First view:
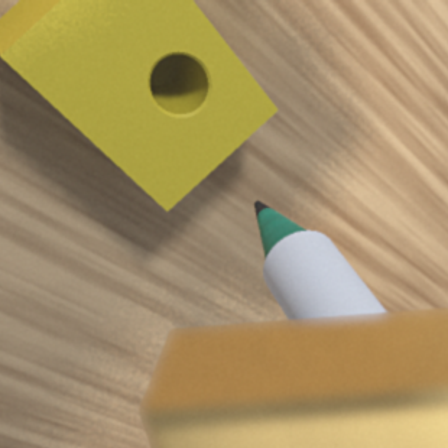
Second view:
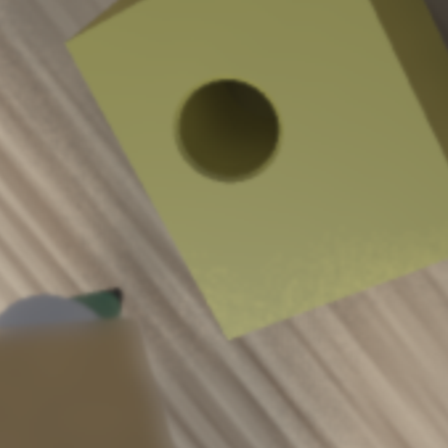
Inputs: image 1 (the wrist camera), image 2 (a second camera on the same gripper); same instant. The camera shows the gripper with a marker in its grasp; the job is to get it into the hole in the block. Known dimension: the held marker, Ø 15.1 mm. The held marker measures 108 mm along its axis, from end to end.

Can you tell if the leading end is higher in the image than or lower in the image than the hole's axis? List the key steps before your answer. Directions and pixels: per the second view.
Leading end at [117, 293], hole at [227, 130]
Gap along the axis ≈ 74.5 mm
Pushed straight in, it lands at [253, 104]
Its miss has a component of 28.3 px up in the image
Scale that way ≈ 5.85 px/mm
Offset = 28.3 / 5.85 = 4.8 mm
Answer: Higher

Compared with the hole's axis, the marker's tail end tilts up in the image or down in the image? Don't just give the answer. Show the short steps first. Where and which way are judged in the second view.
Leading end at [117, 293]
10 mm back along its center line: [92, 320]
If it were straight, that would be at [91, 329]
The difference has a component of 9.3 px up in the image
At about 7.71 px/mm, that's 9.3 / 7.71 = 1.2 mm
Its tail end leans asin(1.2 / 10) = 7° that way, so its leading end points down in the image
Answer: Up

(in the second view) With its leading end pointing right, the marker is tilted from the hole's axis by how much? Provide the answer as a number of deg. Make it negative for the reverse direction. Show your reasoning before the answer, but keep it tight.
Leading end at [117, 293]
10 mm back along its center line: [92, 320]
If it were straight, that would be at [91, 329]
The difference has a component of 0.3 px right
At about 8.48 px/mm, that's 0.3 / 8.48 = 0.0 mm
Its tail end leans asin(0.0 / 10) = 0° that way
Answer: 0

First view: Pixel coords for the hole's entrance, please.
[180, 85]

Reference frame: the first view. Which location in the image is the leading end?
[257, 203]

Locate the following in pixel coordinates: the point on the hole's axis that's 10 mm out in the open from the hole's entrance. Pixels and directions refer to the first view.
[189, 95]

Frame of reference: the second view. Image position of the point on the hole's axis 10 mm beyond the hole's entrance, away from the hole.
[212, 149]

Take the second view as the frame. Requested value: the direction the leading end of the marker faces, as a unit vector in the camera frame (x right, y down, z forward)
[0.38, -0.37, 0.85]

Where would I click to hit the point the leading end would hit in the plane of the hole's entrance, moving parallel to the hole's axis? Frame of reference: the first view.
[170, 104]

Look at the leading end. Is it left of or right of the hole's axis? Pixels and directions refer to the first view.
Left

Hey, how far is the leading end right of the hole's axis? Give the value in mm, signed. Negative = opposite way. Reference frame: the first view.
-3.9
